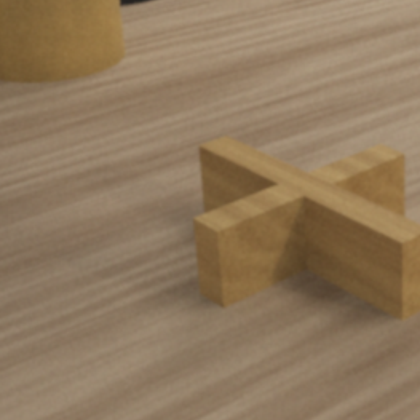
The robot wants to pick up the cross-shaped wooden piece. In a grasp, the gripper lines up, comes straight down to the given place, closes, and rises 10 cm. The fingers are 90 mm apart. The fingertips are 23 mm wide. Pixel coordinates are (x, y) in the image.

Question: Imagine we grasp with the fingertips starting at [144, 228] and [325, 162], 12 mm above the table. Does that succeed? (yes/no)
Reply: yes
